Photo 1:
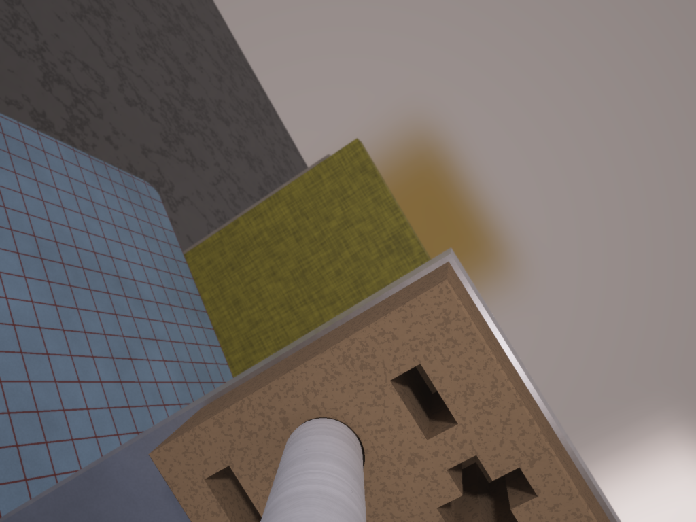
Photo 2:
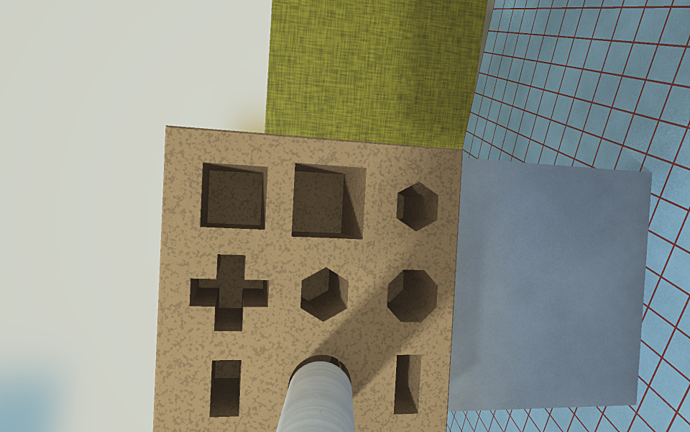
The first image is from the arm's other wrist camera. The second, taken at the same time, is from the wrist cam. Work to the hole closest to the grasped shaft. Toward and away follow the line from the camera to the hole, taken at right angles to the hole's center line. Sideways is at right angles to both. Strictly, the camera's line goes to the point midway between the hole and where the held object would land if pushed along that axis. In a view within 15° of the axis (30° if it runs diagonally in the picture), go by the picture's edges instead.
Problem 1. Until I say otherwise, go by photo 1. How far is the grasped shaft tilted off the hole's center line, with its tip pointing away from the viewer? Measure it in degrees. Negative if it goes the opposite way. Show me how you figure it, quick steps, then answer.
Tip at (323, 457)
30 mm back along its center line: (317, 503)
If it were straight, that would be at (294, 515)
The difference has a component of 19.8 px toward the viewer
At about 3.95 px/mm, that's 19.8 / 3.95 = 5.0 mm
Its tail end leans asin(5.0 / 30) = 10° that way, so its tip points away from the viewer
Answer: 10

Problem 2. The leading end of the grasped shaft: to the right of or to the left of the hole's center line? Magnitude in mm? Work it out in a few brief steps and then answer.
Tip at (323, 457), hole at (326, 455)
Gap along the axis ≈ 3.8 mm
Pushed straight in, it lands at (325, 451)
Its miss has a component of 1.6 px to the left
Scale that way ≈ 3.53 px/mm
Offset = 1.6 / 3.53 = 0.5 mm
Answer: left, 0.5 mm

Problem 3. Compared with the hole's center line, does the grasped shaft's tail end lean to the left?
no

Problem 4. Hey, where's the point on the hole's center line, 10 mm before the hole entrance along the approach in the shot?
(318, 471)

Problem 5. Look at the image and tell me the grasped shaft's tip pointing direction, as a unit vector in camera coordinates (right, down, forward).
[0.00, -0.02, 1.00]

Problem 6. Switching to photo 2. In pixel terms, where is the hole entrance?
(320, 386)

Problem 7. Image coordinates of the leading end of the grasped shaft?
(320, 393)

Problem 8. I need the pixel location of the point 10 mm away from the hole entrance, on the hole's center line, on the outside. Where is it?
(324, 397)

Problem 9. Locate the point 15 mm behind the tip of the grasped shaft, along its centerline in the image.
(318, 410)

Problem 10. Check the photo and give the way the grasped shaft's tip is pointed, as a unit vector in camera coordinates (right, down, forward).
[0.00, -0.02, 1.00]

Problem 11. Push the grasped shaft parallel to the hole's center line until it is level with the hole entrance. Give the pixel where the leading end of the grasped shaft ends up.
(318, 388)
